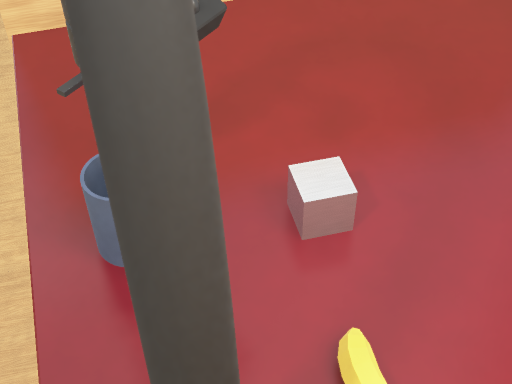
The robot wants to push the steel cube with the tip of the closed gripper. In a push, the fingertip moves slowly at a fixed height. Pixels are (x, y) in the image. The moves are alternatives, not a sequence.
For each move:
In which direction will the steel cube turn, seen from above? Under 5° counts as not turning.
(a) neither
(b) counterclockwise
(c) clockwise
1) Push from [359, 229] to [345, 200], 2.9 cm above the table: b
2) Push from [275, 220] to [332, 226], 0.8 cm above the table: b
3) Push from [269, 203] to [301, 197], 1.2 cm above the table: c
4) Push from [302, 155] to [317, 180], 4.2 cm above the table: a
